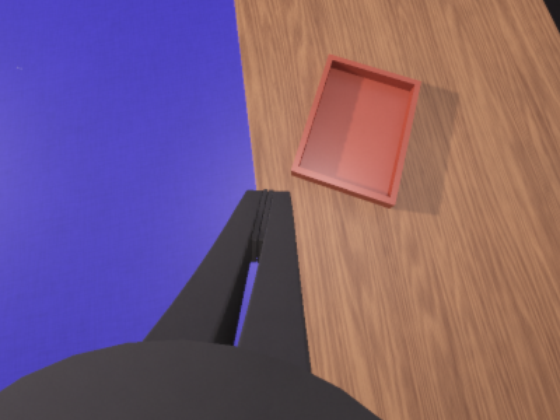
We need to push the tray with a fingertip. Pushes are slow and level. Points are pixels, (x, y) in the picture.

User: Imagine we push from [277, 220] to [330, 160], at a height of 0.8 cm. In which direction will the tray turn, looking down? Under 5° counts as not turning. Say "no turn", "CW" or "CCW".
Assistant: no turn
